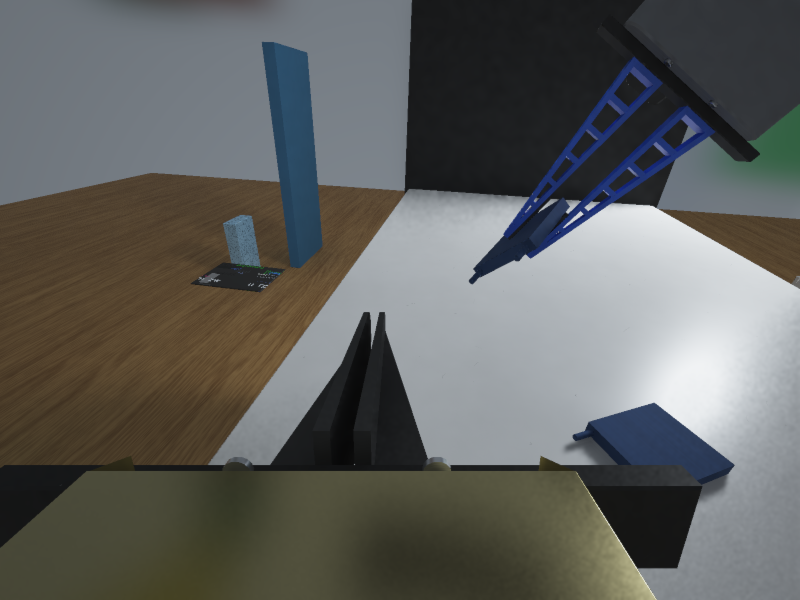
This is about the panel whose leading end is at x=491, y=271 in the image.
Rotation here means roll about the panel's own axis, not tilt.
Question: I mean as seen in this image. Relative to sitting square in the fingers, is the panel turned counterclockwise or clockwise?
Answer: clockwise
